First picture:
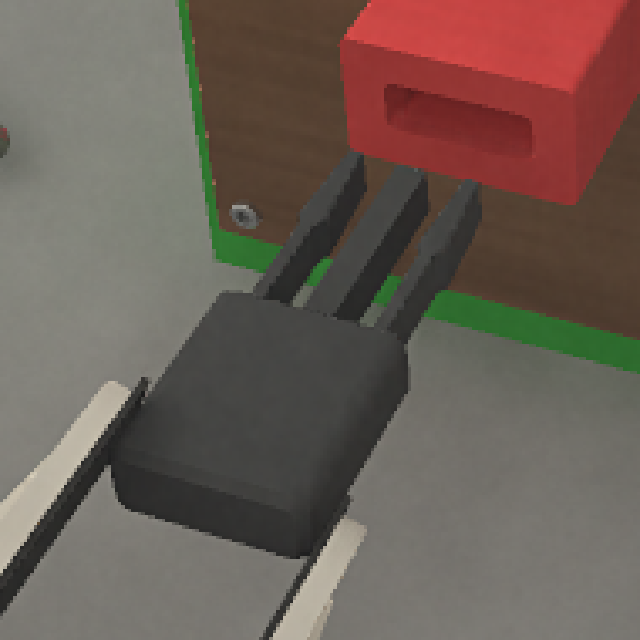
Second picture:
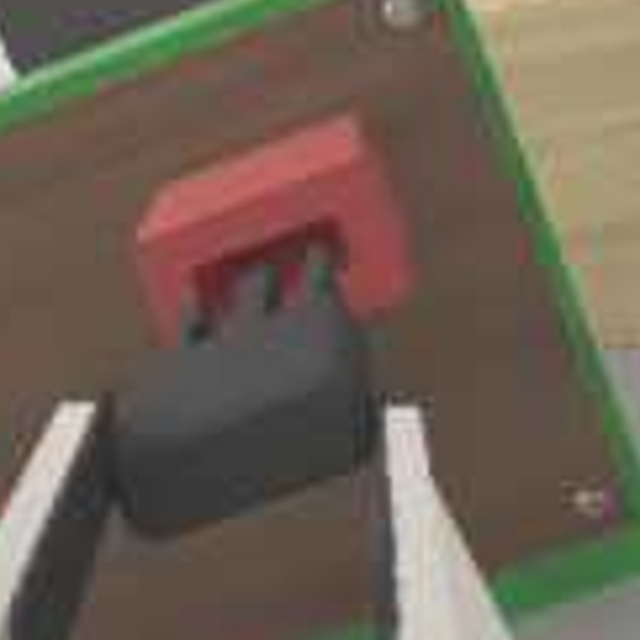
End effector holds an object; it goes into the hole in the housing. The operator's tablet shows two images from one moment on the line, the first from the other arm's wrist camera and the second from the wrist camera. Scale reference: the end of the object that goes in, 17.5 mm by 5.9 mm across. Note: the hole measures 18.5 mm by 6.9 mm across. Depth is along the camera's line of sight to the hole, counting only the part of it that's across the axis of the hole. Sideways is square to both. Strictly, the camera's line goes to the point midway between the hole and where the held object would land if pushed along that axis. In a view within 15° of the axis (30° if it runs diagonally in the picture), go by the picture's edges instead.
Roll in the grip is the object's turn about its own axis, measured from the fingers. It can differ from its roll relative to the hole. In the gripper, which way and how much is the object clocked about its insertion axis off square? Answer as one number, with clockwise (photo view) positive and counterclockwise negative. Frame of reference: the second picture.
-22°

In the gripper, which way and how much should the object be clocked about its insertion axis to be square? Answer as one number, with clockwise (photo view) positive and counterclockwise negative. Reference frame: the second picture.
22°
